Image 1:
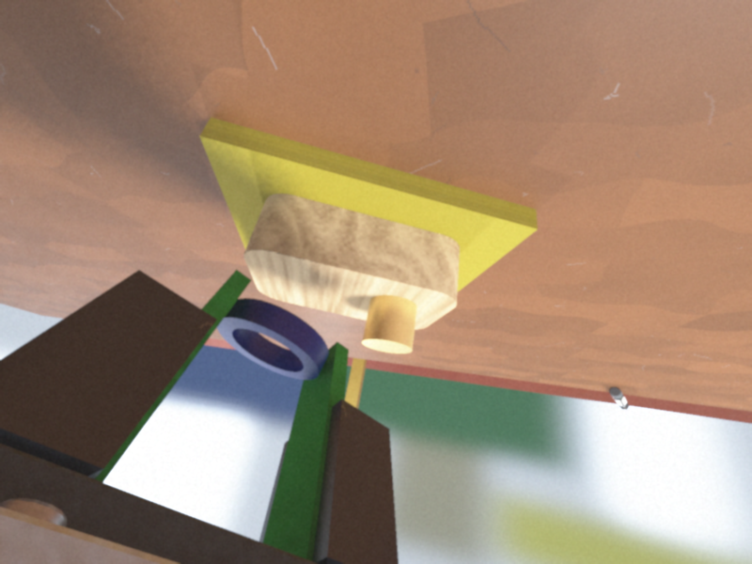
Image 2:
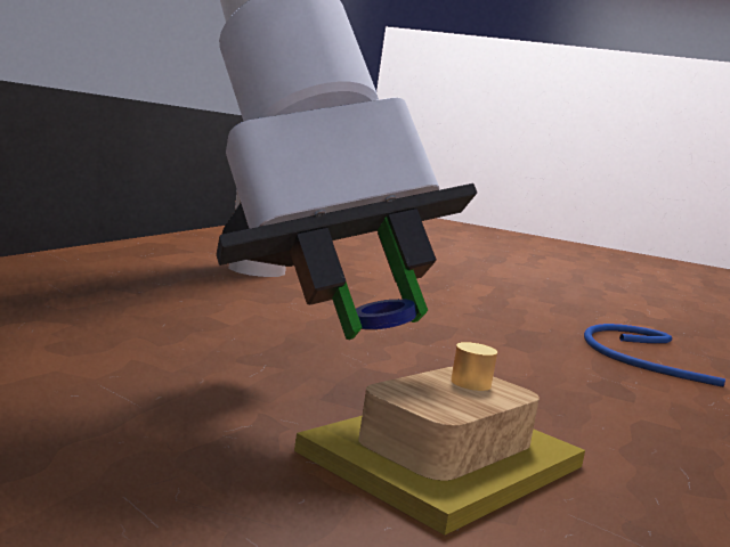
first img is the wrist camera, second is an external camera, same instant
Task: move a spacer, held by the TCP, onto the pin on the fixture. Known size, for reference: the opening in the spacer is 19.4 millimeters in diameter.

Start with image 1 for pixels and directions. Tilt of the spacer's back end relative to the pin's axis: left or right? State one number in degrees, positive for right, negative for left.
-12
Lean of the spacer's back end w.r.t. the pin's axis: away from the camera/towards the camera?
towards
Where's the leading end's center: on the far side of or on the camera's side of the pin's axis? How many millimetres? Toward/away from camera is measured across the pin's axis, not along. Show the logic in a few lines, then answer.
Image 1: leading end at (280, 332), pin at (386, 346)
Image 2: leading end at (385, 320), pin at (477, 348)
Let g be the gap along the axis, d the offset away from image 1's camera, and s the offset to the right in image 1
s ≈ -32.5 mm
In image 1 it looks 0.9 mm out along the axis: 0.98 g + 0.22 d + 0.03 s = 0.9
In image 2 it looks -41.5 mm across the axis (right is positive): 0.88 d + 0.48 s = -41.5
Solving: g = 8.5 mm, d = -29.4 mm
So: camera's side, 29.4 mm
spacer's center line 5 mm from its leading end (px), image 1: (269, 348)
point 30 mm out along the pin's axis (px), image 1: (372, 437)
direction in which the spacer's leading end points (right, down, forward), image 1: [0.33, -0.72, 0.61]
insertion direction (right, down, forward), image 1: [0.17, -0.89, 0.42]
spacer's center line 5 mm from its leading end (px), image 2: (383, 309)
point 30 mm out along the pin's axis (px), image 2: (488, 284)
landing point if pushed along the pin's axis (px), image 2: (382, 339)
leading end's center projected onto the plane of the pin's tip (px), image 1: (289, 301)
